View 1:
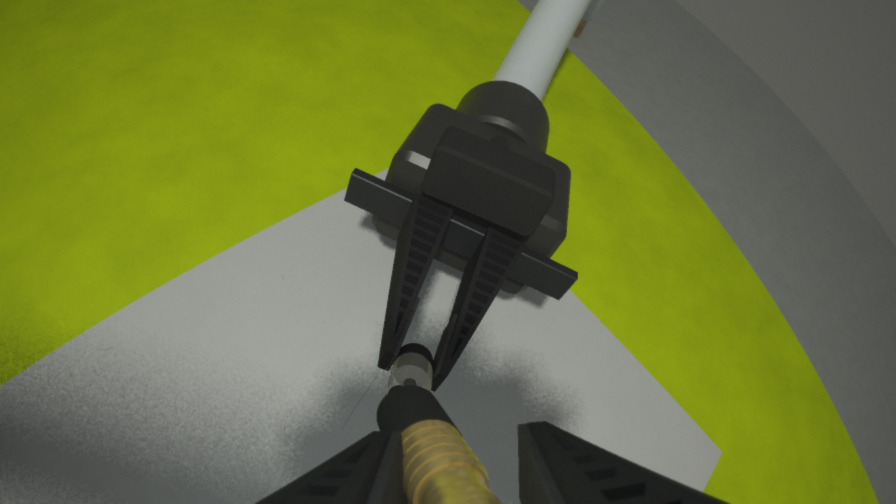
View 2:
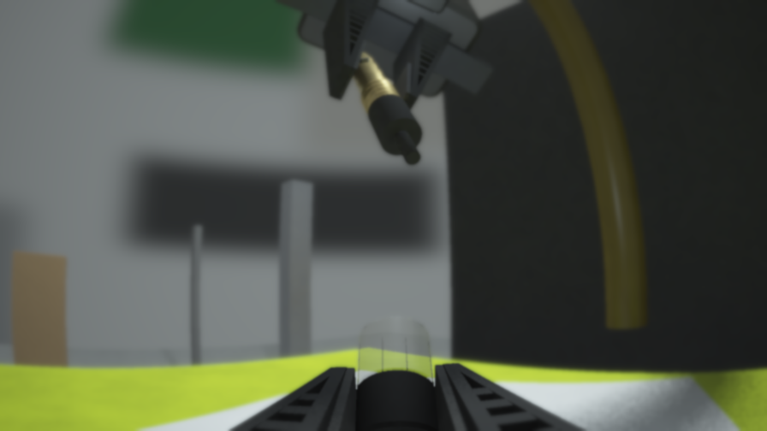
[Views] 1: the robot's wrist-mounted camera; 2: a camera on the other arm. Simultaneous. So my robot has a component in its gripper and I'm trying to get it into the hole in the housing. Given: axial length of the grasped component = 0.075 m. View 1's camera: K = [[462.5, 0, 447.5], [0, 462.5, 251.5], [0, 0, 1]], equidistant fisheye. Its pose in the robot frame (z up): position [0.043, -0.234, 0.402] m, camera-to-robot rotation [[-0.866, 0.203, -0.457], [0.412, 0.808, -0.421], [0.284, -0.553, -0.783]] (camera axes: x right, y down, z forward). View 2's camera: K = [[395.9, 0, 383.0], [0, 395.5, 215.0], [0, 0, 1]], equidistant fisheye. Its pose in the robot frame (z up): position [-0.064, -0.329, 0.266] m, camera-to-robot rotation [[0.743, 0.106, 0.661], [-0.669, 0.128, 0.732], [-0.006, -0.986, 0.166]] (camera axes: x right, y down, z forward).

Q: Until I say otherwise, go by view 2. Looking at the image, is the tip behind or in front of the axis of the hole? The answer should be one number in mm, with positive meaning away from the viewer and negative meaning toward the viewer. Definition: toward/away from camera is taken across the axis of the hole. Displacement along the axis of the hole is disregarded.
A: -17
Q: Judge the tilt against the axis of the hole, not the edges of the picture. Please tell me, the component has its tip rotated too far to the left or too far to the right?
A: Too far to the right.
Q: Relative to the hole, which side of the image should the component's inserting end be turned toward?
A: Left
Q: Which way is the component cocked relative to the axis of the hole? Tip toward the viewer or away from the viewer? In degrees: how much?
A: away, 10 deg
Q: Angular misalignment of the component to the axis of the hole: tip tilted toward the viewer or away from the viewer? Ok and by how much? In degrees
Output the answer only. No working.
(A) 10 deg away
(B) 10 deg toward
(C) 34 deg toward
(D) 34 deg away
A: A
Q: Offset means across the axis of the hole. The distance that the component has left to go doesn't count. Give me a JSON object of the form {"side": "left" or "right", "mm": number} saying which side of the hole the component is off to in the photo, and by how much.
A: {"side": "right", "mm": 8}
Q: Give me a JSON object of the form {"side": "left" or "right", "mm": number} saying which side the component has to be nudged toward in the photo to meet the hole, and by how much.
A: {"side": "left", "mm": 8}
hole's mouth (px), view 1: [409, 385]
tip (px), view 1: [397, 394]
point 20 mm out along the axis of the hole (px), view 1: [404, 412]
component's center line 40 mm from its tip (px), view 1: [447, 488]
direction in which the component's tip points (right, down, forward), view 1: [-0.29, -0.09, 0.95]
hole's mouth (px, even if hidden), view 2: [393, 337]
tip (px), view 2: [413, 158]
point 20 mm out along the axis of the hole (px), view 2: [391, 274]
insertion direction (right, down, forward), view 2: [0.01, 0.57, -0.82]
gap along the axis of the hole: 47 mm
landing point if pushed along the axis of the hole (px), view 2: [431, 276]
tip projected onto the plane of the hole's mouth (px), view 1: [411, 332]
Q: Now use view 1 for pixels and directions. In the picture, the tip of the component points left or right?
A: left
